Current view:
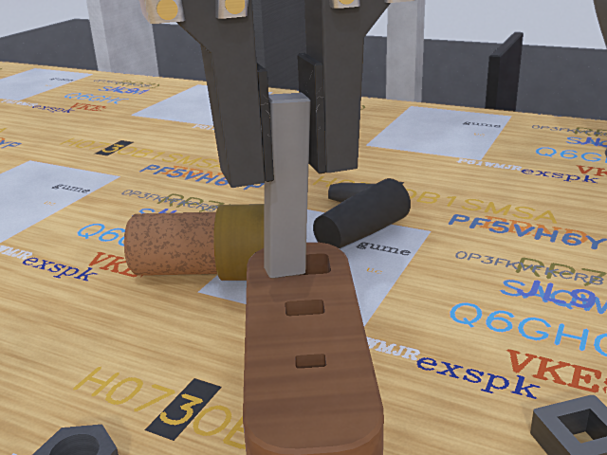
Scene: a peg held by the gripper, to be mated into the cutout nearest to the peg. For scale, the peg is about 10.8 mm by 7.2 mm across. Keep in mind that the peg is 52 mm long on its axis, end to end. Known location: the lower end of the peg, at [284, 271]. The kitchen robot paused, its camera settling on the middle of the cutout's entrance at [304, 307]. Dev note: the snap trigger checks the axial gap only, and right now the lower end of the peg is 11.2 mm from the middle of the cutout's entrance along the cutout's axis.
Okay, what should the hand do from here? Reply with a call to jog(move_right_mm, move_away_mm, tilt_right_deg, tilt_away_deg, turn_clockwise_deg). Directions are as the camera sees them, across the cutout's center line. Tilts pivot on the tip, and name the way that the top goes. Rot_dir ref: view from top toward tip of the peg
jog(5.3, -2.3, -4, -1, 14)
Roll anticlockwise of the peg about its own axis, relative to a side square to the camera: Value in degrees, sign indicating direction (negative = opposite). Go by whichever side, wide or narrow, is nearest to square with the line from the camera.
+17
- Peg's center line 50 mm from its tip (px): [287, 102]
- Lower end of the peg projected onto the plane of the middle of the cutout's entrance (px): [286, 304]
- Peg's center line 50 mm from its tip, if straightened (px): [274, 103]
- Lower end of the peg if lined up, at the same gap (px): [303, 274]
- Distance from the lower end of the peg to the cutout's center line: 5.8 mm
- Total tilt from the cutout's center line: 4 deg
